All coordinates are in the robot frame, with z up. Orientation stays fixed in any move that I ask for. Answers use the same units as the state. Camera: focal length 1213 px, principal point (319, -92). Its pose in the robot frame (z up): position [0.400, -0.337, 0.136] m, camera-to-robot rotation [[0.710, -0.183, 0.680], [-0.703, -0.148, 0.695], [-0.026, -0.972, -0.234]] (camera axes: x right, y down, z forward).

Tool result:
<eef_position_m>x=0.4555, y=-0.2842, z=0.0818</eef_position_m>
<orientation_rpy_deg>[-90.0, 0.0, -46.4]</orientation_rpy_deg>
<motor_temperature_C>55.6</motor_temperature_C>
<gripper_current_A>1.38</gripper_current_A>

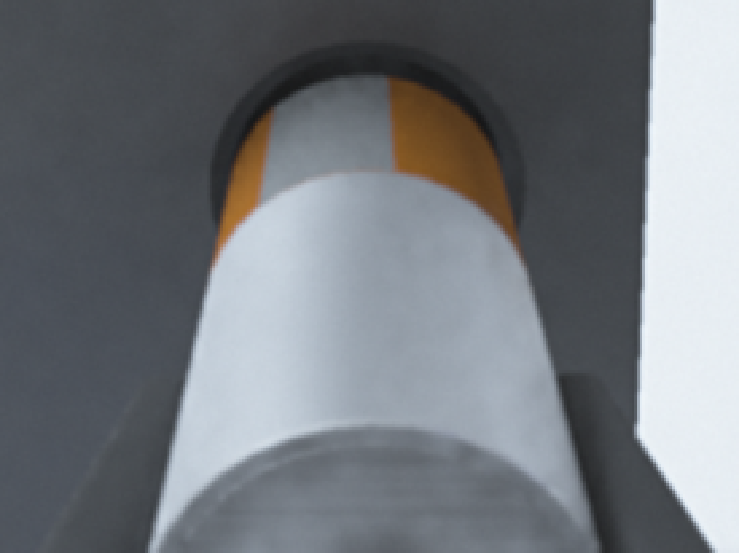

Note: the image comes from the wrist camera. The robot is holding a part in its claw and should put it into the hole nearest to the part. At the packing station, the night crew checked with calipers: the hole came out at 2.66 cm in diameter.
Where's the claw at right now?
x=0.4555, y=-0.2842, z=0.0818
